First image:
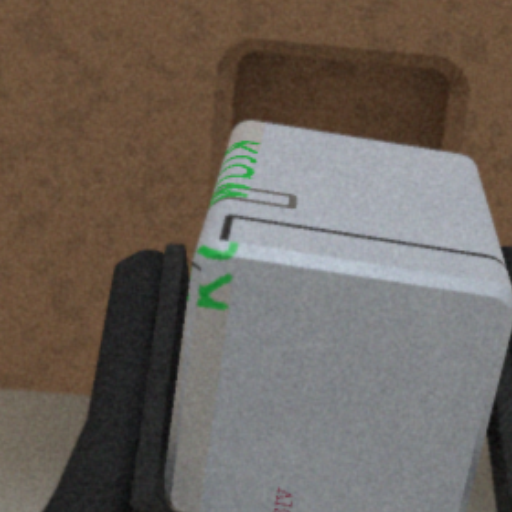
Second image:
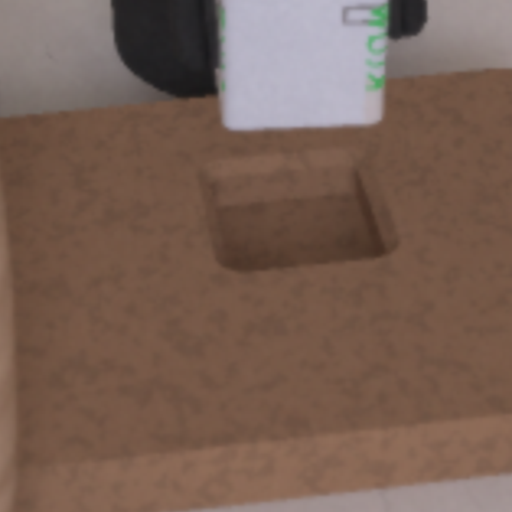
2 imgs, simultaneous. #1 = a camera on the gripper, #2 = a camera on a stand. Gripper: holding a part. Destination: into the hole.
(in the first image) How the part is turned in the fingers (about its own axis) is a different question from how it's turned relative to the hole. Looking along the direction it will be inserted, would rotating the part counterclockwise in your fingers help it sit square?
Yes

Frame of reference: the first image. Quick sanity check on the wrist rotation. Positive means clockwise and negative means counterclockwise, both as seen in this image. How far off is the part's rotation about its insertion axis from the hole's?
3.9°
